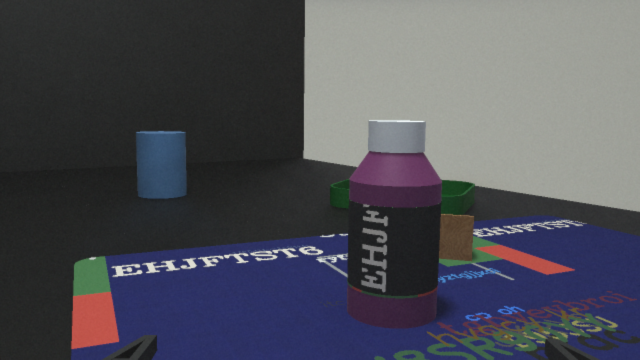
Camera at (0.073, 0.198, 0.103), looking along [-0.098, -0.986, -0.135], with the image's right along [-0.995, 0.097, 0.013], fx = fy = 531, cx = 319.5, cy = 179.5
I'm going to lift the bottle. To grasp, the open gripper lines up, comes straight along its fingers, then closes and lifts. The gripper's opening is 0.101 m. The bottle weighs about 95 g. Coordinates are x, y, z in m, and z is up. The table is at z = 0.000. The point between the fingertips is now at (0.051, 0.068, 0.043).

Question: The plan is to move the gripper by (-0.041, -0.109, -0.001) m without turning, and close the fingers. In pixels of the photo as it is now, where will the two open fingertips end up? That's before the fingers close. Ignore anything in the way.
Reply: (294, 241) and (509, 243)

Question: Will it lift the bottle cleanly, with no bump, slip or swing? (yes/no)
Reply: no

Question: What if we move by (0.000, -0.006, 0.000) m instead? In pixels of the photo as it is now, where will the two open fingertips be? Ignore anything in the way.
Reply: (161, 332) and (533, 336)

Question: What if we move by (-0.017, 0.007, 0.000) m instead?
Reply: (221, 352) and (623, 355)

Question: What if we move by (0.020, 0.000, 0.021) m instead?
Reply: (72, 265) and (474, 269)

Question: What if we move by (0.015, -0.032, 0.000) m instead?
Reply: (127, 299) and (446, 302)
